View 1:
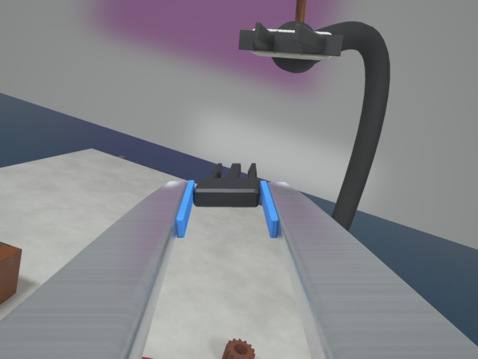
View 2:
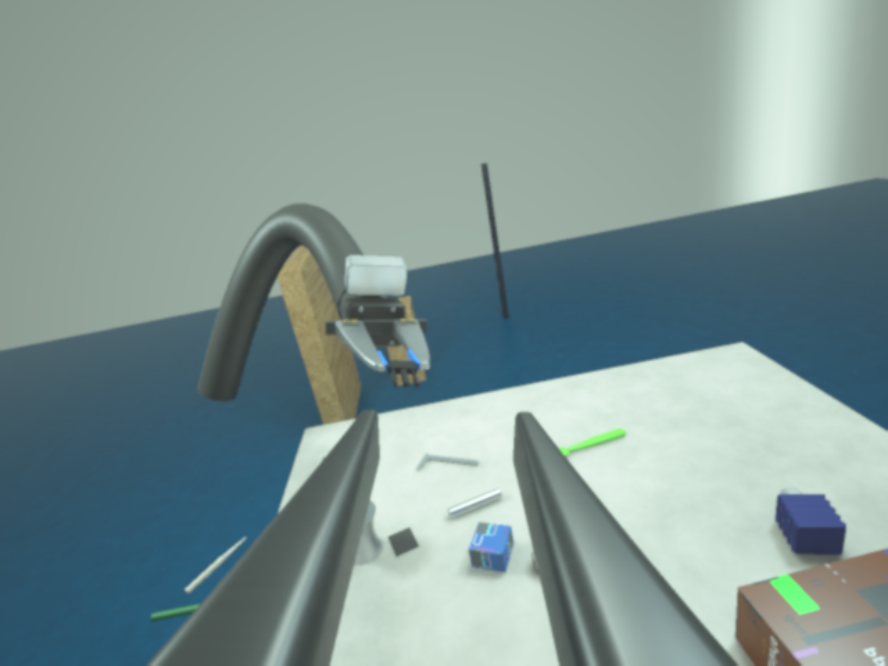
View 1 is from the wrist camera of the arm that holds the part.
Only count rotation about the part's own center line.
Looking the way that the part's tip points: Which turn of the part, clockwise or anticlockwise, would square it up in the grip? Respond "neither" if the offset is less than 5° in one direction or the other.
neither
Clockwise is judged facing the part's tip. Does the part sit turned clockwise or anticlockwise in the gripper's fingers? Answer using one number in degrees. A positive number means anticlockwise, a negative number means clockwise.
-2
